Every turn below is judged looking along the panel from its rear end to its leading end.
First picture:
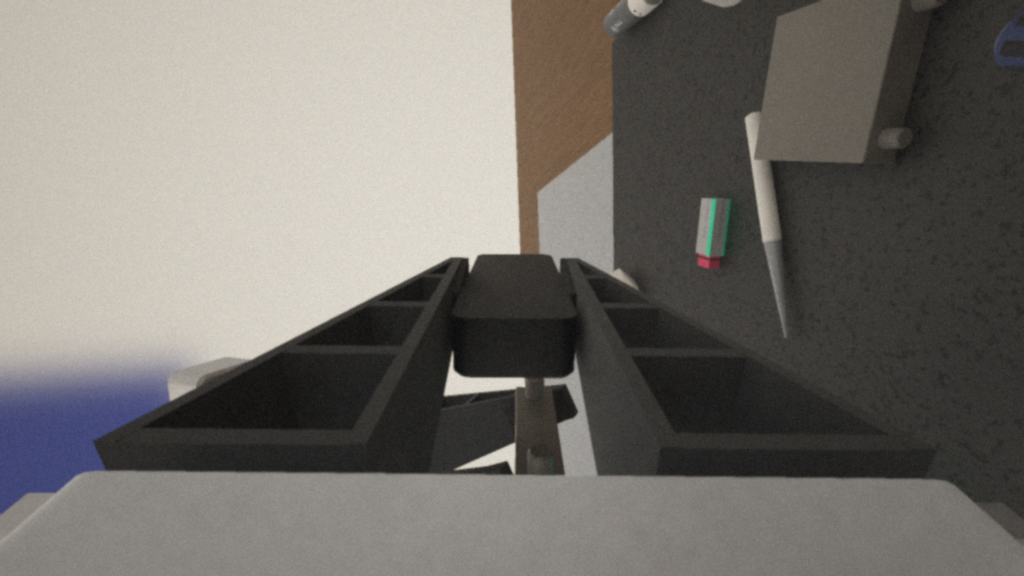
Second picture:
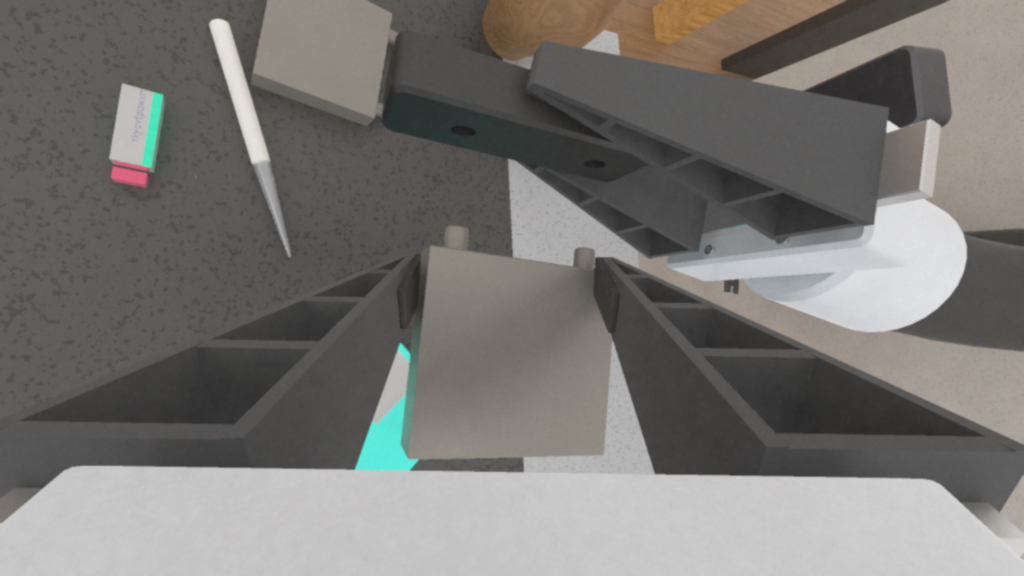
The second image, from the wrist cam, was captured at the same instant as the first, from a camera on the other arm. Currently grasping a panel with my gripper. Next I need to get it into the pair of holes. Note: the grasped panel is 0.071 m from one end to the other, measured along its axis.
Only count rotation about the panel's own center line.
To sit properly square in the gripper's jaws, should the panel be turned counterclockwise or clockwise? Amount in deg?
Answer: 21.1° counterclockwise

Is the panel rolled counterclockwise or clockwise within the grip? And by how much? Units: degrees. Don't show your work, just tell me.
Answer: 21.1° clockwise
